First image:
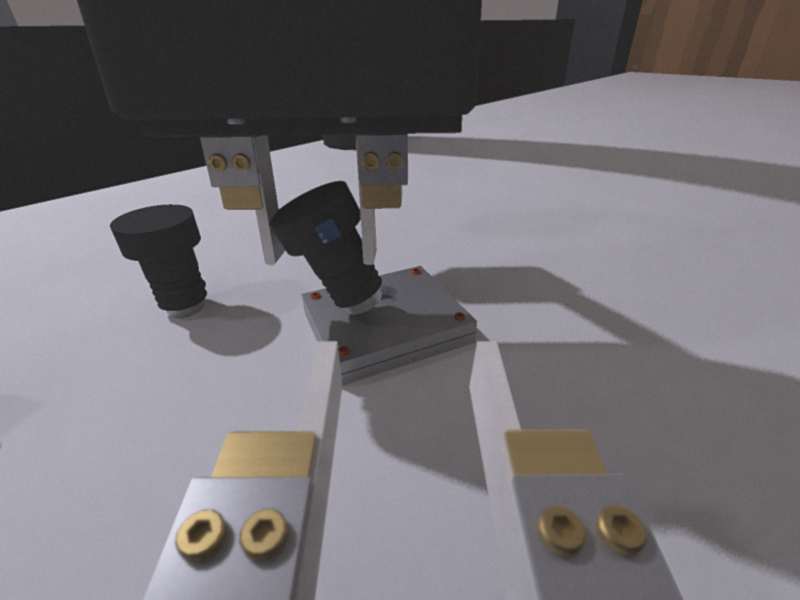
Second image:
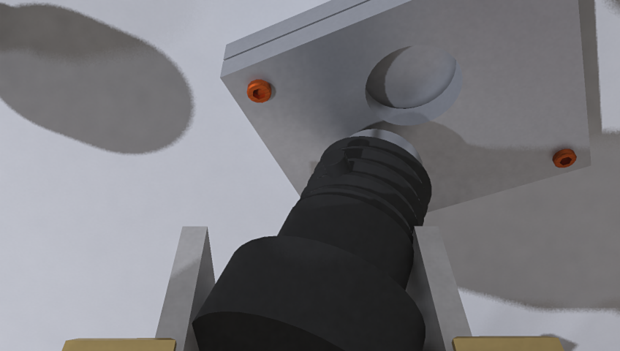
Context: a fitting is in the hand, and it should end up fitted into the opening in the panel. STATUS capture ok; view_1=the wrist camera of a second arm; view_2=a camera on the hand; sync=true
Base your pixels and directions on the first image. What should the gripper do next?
Swing the fitting's back end 22° right, pivoting on its tip. Move the fitting 6.8 mm right and 13.3 mm away from the camera. Then slide it straight in.
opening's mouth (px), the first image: [379, 295]
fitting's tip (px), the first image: [364, 301]
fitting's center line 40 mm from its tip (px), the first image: [318, 222]
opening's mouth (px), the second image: [413, 87]
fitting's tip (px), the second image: [381, 161]
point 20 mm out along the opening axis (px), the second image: [432, 157]
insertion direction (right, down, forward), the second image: [-0.02, -0.70, 0.71]
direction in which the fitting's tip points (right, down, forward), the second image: [0.36, -0.66, 0.66]
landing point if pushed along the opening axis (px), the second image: [378, 142]
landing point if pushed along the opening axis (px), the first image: [365, 312]
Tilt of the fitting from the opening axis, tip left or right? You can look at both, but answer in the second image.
right
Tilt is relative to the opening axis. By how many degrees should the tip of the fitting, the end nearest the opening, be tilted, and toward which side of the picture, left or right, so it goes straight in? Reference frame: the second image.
21° to the left
